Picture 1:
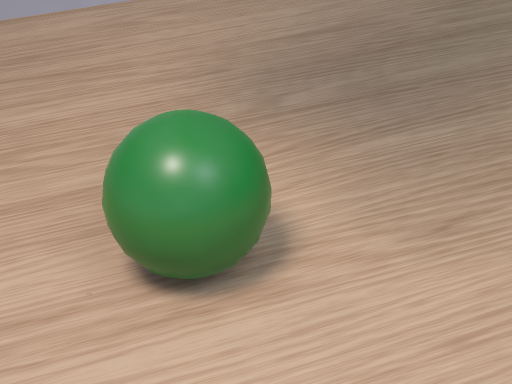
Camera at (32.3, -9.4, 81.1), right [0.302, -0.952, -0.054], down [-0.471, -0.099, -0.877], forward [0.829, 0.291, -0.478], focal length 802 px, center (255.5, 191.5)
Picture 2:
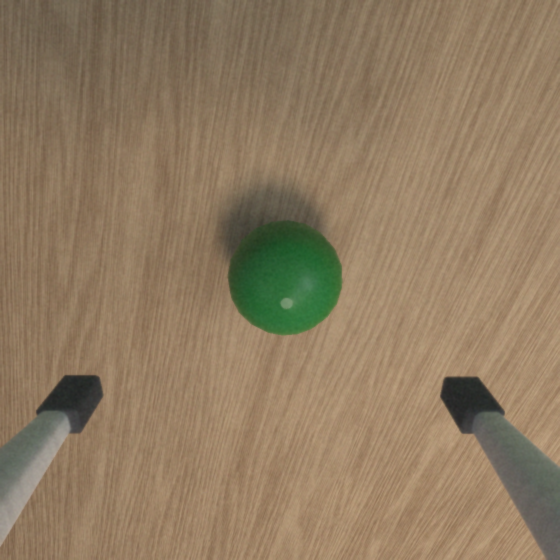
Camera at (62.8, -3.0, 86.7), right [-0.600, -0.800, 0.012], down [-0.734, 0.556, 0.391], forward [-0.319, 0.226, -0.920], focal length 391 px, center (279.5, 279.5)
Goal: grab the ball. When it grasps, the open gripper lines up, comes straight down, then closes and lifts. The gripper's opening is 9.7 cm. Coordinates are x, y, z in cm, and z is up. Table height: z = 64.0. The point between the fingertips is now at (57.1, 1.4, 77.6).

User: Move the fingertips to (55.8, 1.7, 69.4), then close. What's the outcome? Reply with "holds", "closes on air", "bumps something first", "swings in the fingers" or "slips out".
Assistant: slips out
